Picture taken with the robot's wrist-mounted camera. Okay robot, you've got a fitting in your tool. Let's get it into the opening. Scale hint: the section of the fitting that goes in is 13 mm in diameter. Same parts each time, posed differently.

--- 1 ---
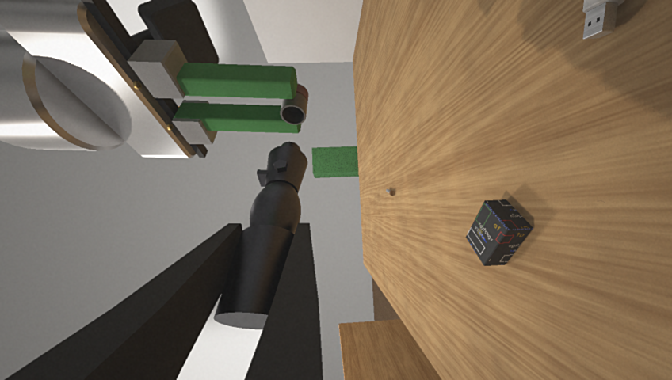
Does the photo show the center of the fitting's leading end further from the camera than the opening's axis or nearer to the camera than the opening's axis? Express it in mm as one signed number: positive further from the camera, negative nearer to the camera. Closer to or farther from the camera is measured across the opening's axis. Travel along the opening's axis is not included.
6.7
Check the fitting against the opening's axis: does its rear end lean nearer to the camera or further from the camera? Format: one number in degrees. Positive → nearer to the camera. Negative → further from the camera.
10
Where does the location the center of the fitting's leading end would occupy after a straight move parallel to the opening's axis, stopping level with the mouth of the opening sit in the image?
[294, 123]

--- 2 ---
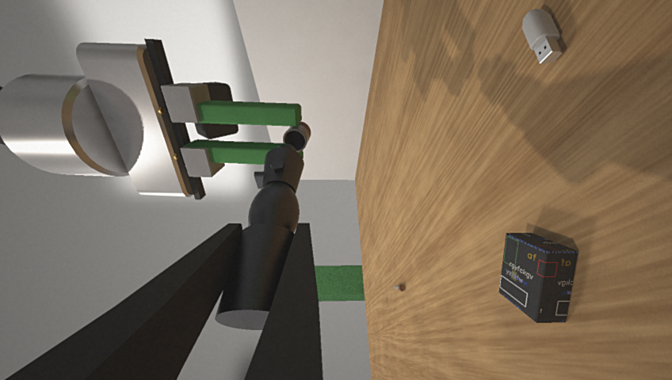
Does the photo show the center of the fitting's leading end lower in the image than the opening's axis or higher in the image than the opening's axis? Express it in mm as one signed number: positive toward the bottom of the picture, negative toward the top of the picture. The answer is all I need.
1.6
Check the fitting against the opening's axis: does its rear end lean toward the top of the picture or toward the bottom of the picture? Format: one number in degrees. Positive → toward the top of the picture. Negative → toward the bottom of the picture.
-17
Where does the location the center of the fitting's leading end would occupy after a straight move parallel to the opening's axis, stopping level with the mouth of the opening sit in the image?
[292, 143]
